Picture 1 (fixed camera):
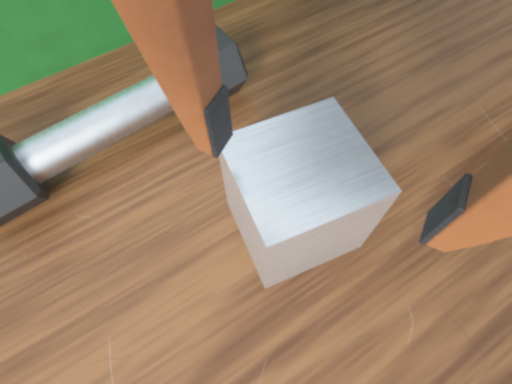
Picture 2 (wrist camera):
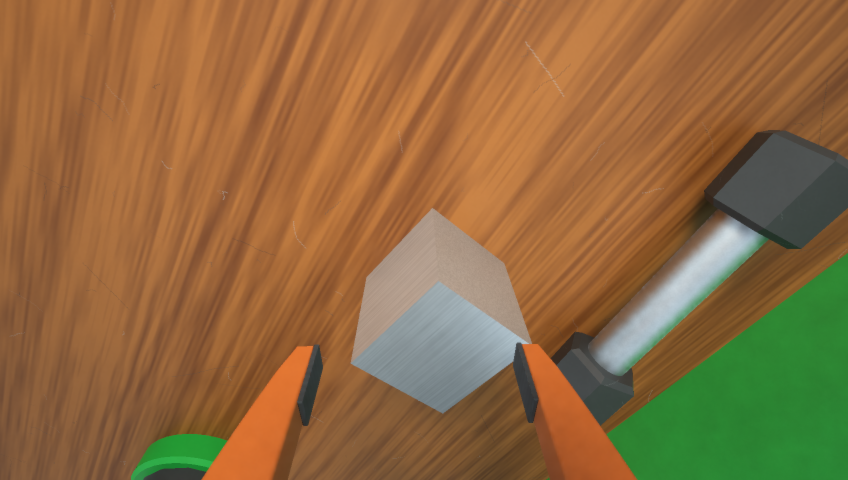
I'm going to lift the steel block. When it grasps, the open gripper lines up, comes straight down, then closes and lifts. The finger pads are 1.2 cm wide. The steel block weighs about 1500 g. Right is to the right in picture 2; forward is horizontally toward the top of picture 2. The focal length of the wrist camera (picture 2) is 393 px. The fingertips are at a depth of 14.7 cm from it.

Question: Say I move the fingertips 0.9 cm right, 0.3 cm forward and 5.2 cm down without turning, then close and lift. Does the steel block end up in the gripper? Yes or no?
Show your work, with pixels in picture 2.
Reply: Open fingertips: (361, 268) and (510, 267)
Their height above the table: 2.4 cm
Way in: clear.
The fingers overlap it by 3.8 cm from their tips.
They meet a corner or a slope.
That's too steep for friction to hold.
Answer: No

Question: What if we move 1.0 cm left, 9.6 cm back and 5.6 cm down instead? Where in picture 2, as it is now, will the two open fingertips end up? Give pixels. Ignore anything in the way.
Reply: (344, 397) and (460, 396)

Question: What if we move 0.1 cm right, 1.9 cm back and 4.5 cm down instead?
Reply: (348, 314) and (493, 313)
